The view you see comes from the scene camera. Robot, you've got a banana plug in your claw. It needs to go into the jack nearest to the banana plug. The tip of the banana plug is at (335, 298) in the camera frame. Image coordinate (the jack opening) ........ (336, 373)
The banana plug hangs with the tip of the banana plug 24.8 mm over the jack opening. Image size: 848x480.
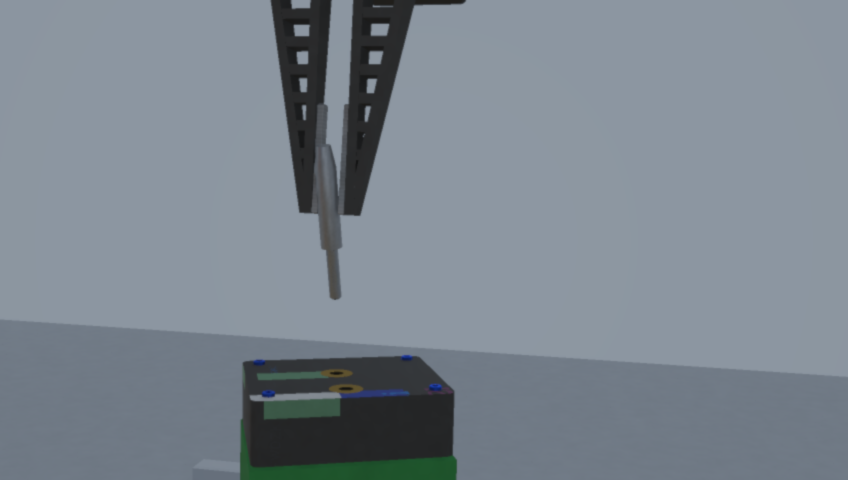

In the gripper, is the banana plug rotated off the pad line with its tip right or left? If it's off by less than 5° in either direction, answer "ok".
ok

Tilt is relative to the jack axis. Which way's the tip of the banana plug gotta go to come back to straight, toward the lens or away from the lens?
Toward

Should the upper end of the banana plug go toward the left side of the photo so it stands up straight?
No

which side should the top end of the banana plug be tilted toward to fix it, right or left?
right

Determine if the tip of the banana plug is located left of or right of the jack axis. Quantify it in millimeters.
Left, 0.6 mm

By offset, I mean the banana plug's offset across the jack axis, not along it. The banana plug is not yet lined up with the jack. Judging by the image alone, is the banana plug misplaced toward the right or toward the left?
Toward the left

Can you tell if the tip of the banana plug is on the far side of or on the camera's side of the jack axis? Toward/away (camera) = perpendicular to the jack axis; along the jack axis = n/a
Far side

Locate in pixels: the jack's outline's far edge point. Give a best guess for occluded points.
(336, 371)

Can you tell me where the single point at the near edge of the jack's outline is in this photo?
(336, 375)

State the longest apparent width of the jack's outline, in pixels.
14 px

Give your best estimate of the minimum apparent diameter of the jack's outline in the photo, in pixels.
3 px

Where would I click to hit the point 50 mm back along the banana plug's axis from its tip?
(324, 151)

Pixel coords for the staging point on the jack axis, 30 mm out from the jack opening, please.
(337, 284)

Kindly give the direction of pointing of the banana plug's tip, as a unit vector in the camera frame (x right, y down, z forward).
[0.05, 0.95, 0.31]

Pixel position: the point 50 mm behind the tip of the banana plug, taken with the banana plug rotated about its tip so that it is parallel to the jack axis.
(337, 147)
